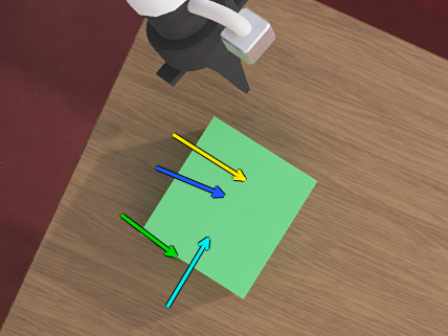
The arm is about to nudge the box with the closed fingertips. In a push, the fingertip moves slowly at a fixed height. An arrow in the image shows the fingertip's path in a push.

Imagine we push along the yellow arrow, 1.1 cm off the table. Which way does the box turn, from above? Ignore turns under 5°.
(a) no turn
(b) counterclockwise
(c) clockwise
c
